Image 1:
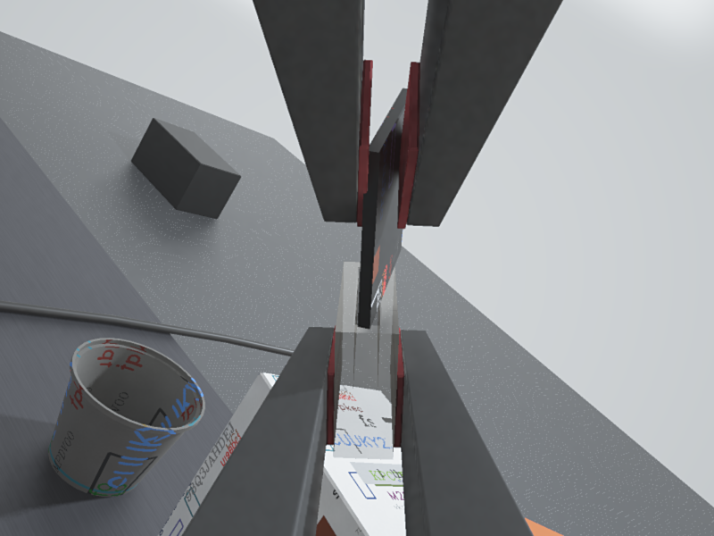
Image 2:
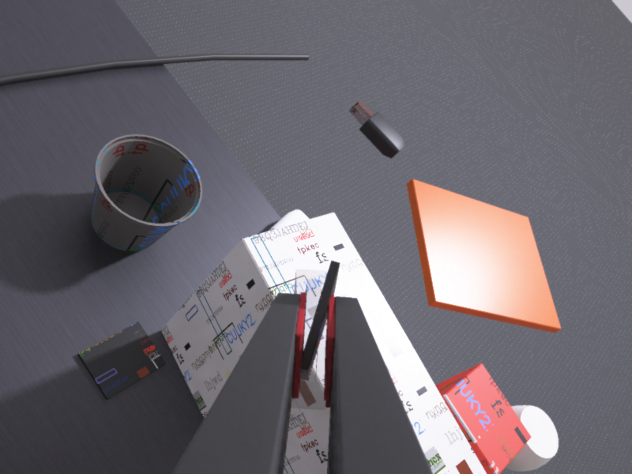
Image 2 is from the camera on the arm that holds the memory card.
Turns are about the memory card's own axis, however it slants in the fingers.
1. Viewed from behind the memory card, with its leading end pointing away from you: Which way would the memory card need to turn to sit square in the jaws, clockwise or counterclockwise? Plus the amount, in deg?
13° counterclockwise
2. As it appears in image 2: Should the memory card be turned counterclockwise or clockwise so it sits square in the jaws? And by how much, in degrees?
13° counterclockwise
